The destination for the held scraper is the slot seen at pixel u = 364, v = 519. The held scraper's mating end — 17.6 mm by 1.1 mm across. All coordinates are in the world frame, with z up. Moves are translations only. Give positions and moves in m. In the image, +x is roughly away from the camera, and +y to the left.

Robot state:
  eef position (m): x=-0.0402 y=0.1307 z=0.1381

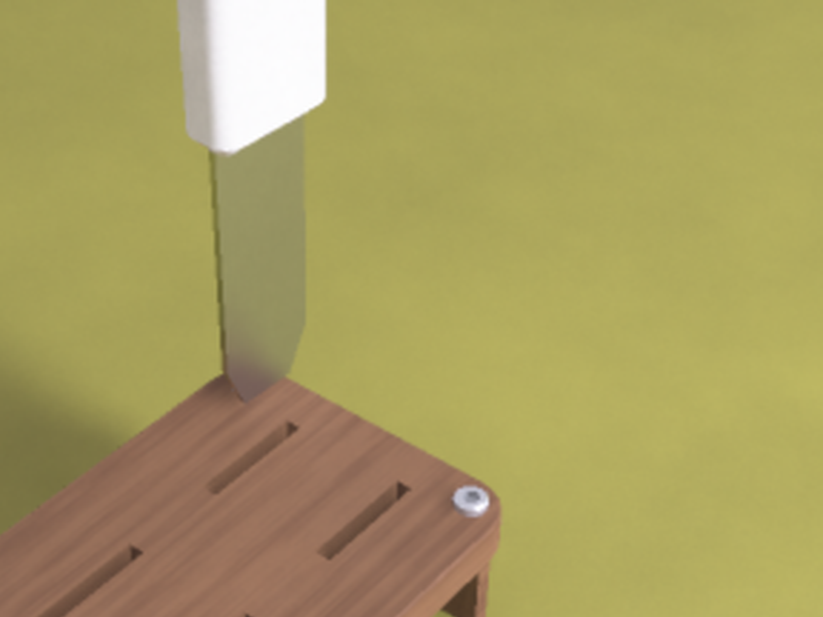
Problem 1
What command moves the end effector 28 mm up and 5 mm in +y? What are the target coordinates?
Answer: x=-0.0402 y=0.1357 z=0.1661
